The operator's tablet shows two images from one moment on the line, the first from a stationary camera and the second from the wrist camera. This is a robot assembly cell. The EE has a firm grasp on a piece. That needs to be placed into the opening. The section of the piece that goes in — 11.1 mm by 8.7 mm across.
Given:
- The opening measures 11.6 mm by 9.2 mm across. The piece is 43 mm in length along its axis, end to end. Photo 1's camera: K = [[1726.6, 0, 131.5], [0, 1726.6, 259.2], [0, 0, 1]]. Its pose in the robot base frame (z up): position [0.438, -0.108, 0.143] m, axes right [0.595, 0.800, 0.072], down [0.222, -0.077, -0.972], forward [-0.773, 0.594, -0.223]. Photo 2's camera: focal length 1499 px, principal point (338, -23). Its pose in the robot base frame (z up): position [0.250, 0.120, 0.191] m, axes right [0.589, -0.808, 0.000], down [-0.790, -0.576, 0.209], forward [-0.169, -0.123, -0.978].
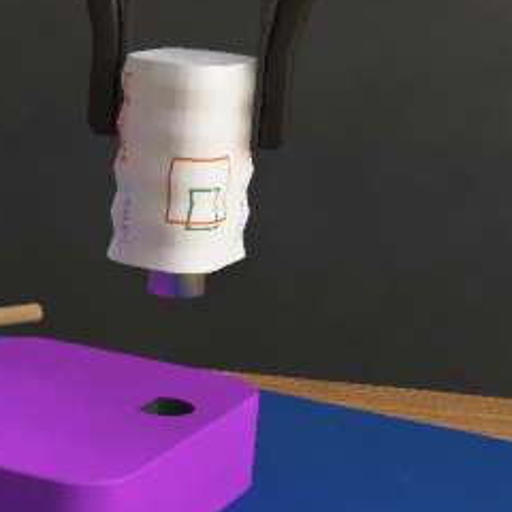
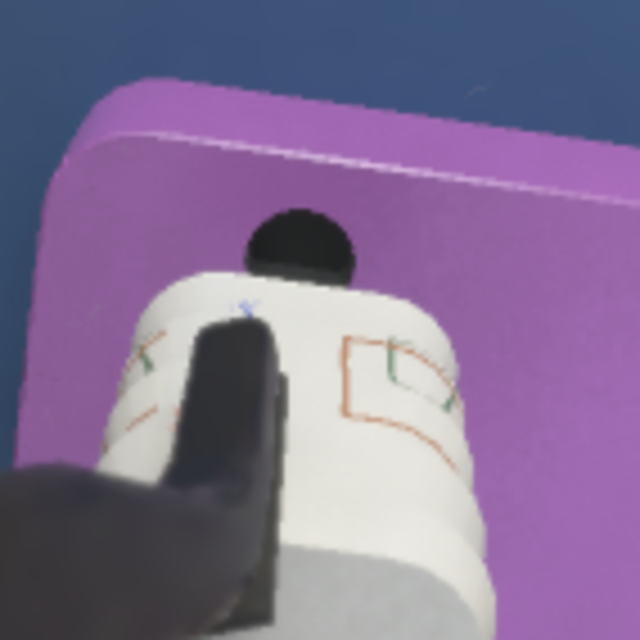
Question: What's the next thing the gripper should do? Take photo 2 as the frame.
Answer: It's lined up and straight, so push it straight in.
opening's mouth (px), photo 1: (164, 406)
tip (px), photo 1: (173, 290)
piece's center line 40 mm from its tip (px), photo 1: (192, 75)
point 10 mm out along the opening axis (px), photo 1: (168, 355)
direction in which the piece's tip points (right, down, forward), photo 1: [-0.08, 0.97, 0.23]
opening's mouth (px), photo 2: (299, 261)
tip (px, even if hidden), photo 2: (292, 361)
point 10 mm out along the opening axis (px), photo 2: (297, 302)
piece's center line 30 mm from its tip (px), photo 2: (279, 557)
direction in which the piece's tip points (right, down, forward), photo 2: [0.00, -0.20, 0.98]
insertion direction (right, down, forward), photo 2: [0.00, -0.21, 0.98]
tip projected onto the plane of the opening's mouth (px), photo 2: (298, 261)
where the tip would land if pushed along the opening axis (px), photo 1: (164, 406)

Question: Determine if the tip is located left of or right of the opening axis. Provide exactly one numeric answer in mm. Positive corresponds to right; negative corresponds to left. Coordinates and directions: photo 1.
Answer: 0
